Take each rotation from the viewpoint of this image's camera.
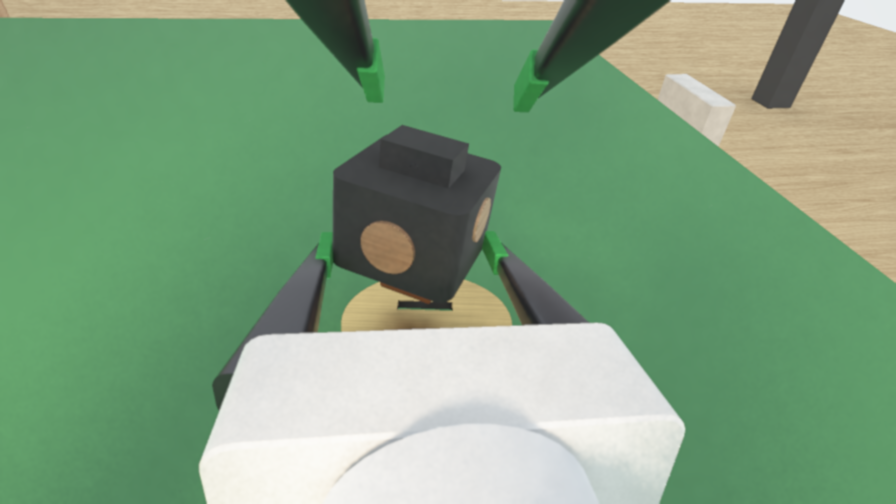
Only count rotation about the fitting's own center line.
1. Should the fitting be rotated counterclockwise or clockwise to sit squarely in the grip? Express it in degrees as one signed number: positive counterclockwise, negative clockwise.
+28

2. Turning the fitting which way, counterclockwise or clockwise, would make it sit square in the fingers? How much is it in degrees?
28 degrees counterclockwise
